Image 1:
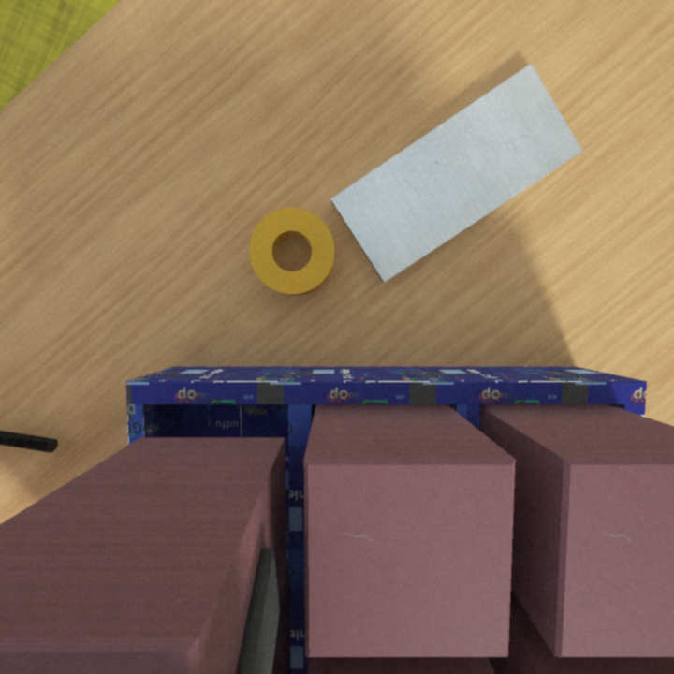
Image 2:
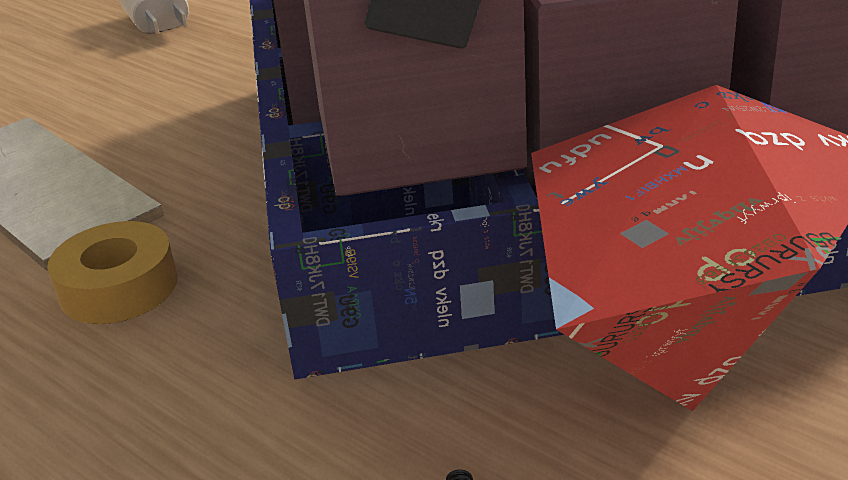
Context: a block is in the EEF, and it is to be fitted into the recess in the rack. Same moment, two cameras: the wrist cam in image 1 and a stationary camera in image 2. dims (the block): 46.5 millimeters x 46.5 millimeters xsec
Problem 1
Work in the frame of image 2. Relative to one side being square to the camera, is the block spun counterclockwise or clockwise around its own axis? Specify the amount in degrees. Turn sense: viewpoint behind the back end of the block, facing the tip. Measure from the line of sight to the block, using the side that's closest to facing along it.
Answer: 7 degrees counterclockwise
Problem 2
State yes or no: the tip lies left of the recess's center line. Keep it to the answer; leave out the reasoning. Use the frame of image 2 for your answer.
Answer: no
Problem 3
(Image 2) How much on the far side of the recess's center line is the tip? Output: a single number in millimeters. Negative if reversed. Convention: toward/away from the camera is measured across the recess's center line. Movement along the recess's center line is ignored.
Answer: 1.9
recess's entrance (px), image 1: [217, 475]
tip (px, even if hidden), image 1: [215, 505]
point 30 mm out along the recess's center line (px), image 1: [182, 520]
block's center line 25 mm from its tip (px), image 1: [185, 551]
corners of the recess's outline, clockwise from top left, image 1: [142, 404], [288, 404], [289, 544], [147, 544]
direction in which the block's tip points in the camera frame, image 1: [0.00, -0.08, 1.00]
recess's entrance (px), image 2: [390, 167]
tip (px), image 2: [417, 140]
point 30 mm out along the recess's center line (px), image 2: [379, 60]
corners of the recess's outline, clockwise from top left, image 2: [289, 138], [464, 113], [505, 201], [302, 232]
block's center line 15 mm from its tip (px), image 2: [412, 87]
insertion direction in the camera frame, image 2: [0.07, 0.83, 0.56]
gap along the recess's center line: 6.3 mm
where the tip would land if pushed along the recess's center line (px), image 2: [418, 161]
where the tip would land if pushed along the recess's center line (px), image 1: [220, 497]
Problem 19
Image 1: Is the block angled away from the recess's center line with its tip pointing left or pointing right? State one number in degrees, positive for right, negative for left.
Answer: 0
